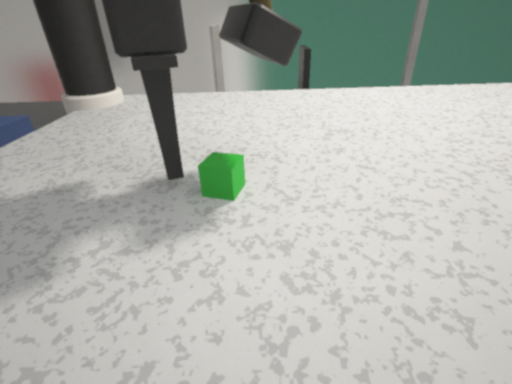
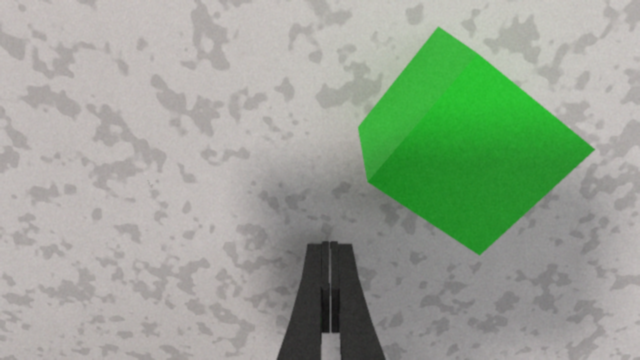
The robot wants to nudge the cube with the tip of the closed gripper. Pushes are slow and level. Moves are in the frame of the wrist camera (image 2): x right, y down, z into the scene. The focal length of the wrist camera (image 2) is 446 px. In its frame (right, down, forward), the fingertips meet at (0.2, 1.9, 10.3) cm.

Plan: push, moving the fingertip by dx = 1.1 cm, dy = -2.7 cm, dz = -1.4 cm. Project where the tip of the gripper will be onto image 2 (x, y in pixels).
(387, 140)

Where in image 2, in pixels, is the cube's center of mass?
(458, 136)

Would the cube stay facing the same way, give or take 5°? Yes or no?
No

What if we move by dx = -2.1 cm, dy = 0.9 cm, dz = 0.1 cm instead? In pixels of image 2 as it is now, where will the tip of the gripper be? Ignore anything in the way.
(240, 301)
